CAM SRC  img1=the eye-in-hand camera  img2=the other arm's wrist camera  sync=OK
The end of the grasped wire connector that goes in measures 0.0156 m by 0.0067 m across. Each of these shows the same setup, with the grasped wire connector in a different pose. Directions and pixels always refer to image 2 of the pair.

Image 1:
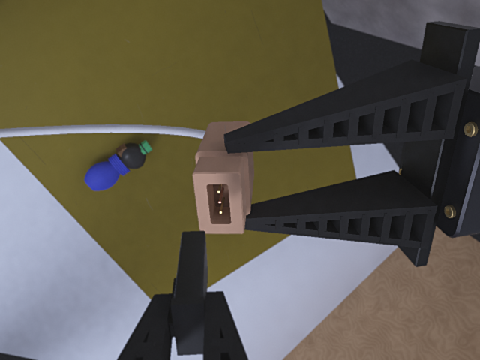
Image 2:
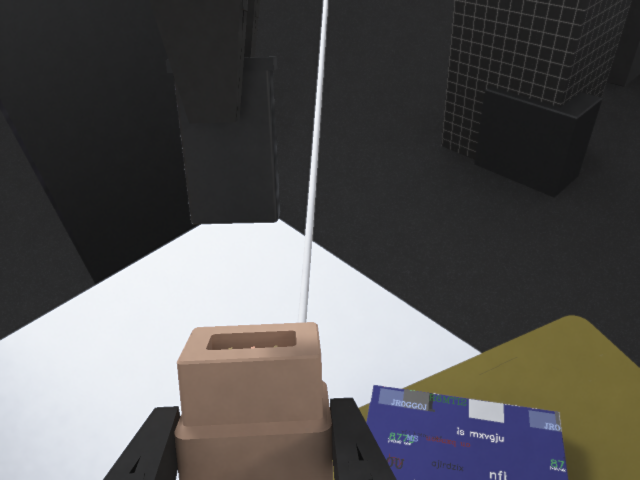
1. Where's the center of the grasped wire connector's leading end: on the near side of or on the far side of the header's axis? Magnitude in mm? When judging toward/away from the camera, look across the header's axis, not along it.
far side, 4.6 mm
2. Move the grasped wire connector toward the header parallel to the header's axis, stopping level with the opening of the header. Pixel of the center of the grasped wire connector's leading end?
(244, 331)

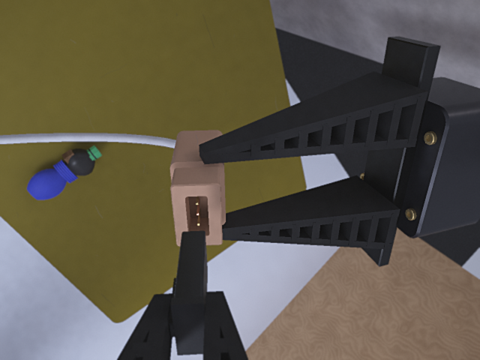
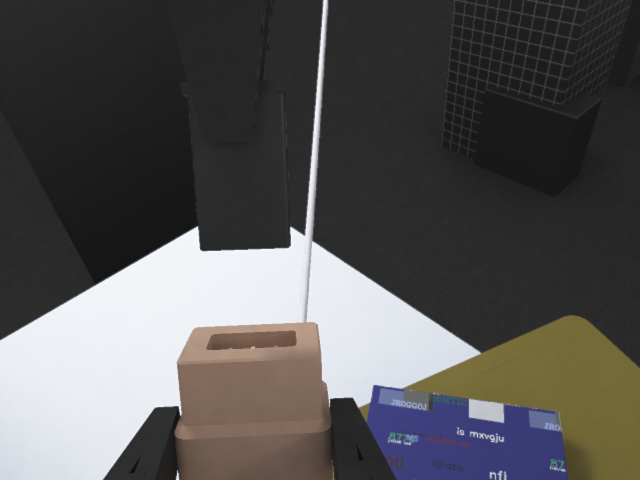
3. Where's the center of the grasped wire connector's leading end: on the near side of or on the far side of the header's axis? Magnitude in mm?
0.0 mm
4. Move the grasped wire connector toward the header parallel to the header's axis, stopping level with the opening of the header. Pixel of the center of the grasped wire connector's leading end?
(252, 340)

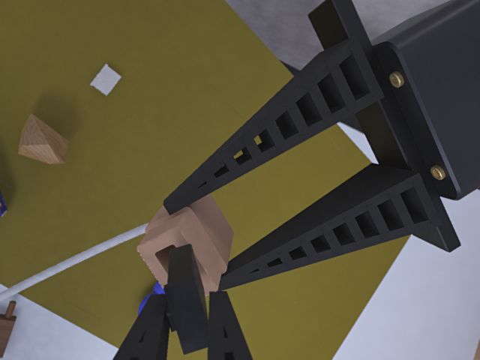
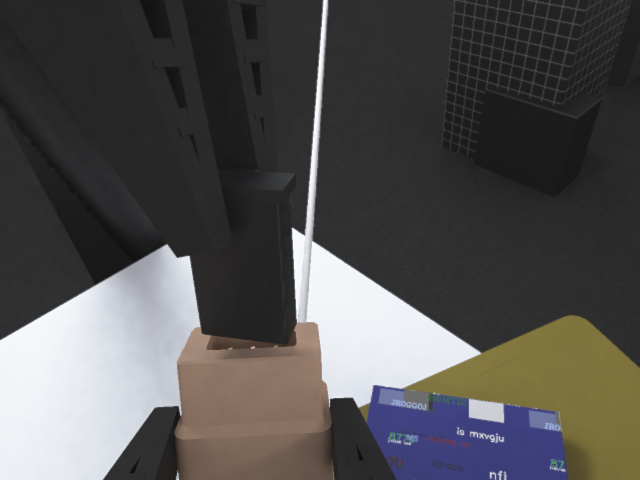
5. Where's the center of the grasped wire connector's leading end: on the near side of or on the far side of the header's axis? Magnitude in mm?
near side, 4.6 mm
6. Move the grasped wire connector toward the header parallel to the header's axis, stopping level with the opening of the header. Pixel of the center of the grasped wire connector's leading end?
(251, 350)

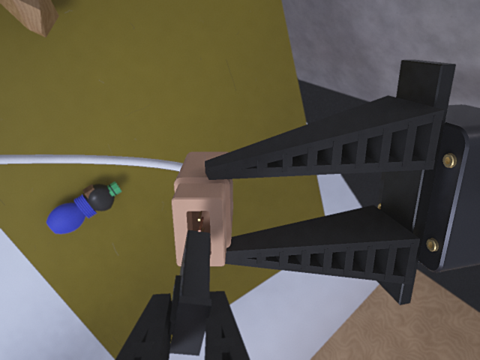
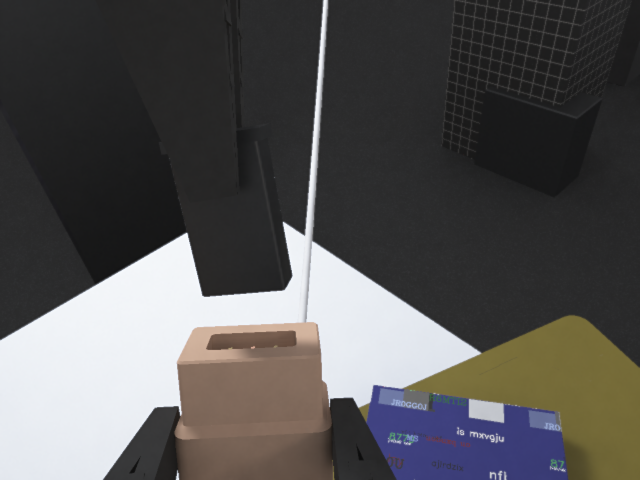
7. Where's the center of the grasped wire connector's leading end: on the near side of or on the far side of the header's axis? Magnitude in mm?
far side, 0.1 mm
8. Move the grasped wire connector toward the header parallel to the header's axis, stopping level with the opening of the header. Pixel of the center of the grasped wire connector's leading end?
(251, 339)

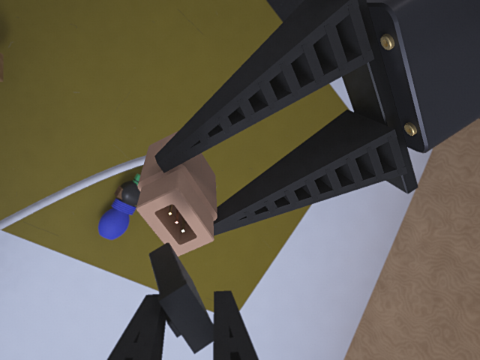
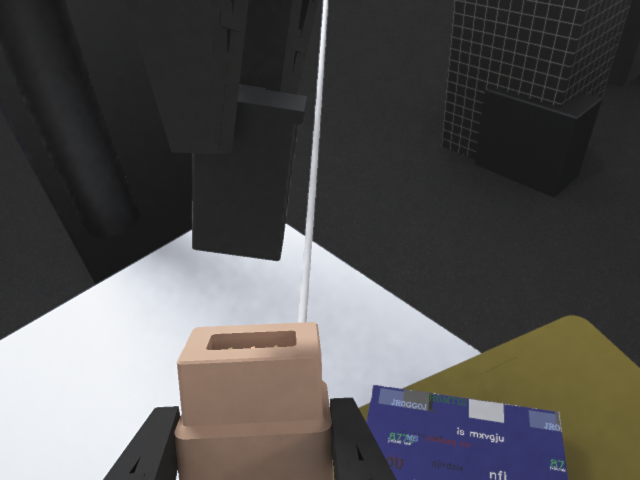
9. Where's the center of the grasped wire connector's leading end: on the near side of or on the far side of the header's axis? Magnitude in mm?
far side, 1.6 mm
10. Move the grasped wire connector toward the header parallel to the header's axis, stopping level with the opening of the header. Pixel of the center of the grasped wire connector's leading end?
(244, 337)

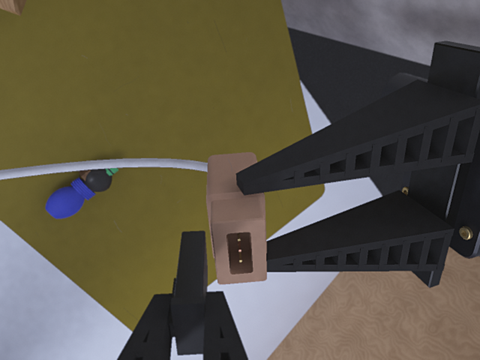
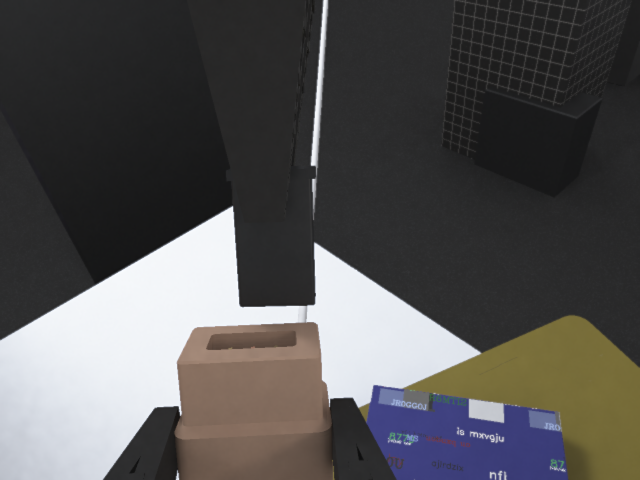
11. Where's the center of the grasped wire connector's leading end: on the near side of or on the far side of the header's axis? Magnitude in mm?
far side, 12.7 mm
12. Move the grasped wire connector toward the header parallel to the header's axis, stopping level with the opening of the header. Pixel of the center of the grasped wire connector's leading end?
(279, 313)
